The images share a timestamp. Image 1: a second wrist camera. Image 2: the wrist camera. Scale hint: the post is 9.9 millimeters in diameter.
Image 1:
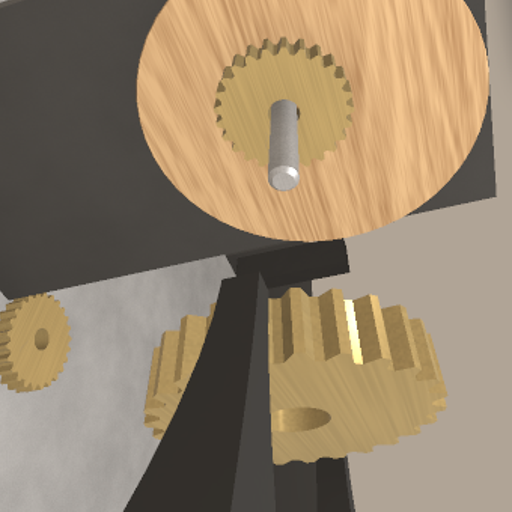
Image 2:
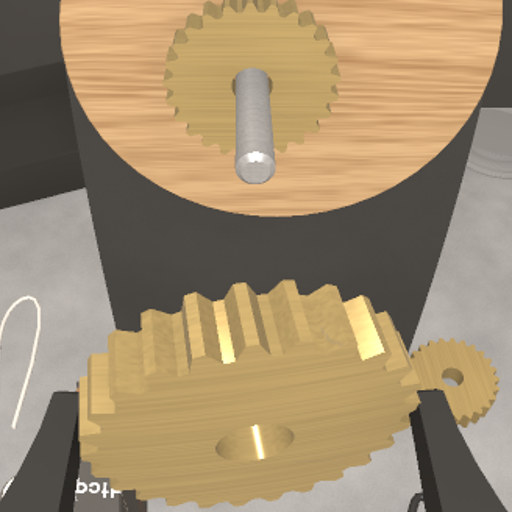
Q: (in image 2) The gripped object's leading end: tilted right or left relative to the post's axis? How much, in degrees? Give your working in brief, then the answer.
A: Leading end at (244, 389)
10 mm back along its center line: (254, 441)
If it were straight, that would be at (244, 442)
The difference has a component of 10.2 px right
At about 6.54 px/mm, that's 10.2 / 6.54 = 1.6 mm
Its rear end leans asin(1.6 / 10) = 9° that way, so its leading end points left
Answer: left, 9 degrees

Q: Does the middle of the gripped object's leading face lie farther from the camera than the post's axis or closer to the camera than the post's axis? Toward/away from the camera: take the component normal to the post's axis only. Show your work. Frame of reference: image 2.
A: Image 2: leading end at (244, 389), post at (255, 172)
Image 1: leading end at (293, 361), post at (283, 181)
Let g be the gap along the axis, d the offset away from image 2's camera, and s the offset to the right in image 2
s ≈ -3.2 mm
In image 2 it looks 35.6 mm out along the axis: 0.61 g + 0.79 d + 0.01 s = 35.6
In image 1 it looks 2.2 mm across the axis (right is positive): -0.95 d + 0.32 s = 2.2
Solving: g = 62.8 mm, d = -3.4 mm
Answer: closer

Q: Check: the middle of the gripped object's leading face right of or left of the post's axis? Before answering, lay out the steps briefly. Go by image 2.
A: Leading end at (244, 389), post at (255, 172)
Gap along the axis ≈ 62.3 mm
Pushed straight on, it lands at (241, 161)
Its miss has a component of 13.4 px left
Scale that way ≈ 4.17 px/mm
Offset = 13.4 / 4.17 = 3.2 mm
Answer: left
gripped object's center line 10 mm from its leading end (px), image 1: (296, 418)
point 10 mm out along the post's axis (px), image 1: (283, 202)
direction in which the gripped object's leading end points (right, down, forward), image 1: [-0.05, -0.68, 0.74]
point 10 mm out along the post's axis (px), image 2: (256, 199)
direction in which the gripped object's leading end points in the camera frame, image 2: [-0.16, -0.55, 0.82]
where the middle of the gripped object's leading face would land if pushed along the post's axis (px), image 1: (290, 170)
